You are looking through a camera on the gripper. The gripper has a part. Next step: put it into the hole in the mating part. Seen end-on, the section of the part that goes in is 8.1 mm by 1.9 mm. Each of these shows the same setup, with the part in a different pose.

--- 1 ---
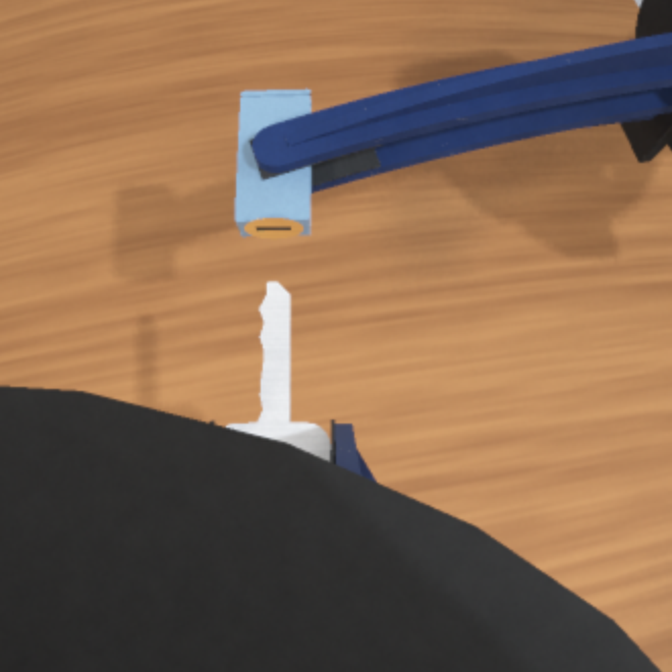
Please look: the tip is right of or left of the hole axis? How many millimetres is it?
0.0 mm
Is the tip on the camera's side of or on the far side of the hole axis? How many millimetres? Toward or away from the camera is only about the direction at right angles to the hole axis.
0.0 mm
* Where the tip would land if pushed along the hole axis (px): [273, 228]

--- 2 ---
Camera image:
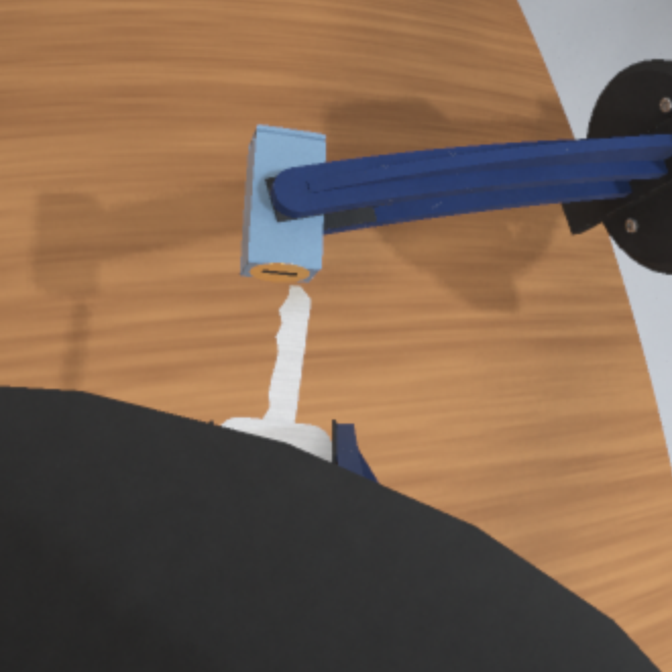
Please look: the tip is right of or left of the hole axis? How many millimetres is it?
3.8 mm right
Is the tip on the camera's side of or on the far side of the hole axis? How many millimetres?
3.5 mm to the far side
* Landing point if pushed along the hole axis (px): [295, 278]
